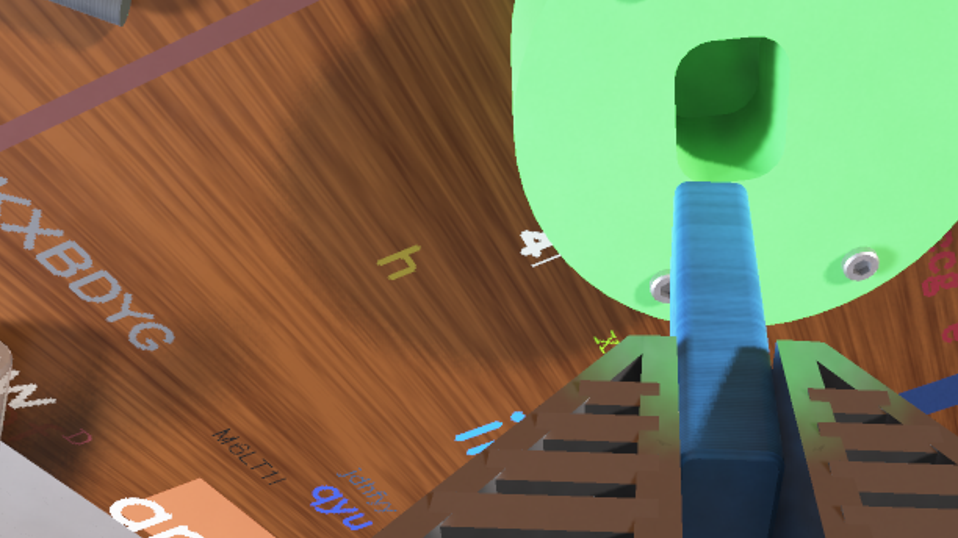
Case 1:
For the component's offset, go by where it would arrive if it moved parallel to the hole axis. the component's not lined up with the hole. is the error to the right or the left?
to the left

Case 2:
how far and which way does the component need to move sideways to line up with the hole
8 mm right

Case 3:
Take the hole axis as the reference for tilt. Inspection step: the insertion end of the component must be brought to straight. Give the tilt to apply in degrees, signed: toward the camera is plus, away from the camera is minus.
8.5°

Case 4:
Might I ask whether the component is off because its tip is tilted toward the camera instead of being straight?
No

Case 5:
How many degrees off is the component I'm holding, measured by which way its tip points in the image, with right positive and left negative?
5.4°

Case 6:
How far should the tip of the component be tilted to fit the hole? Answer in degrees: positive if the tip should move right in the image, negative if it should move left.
-5.4°

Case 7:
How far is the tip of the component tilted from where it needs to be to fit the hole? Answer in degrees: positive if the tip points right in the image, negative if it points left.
+5.4°

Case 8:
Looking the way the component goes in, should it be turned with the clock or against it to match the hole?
Against it
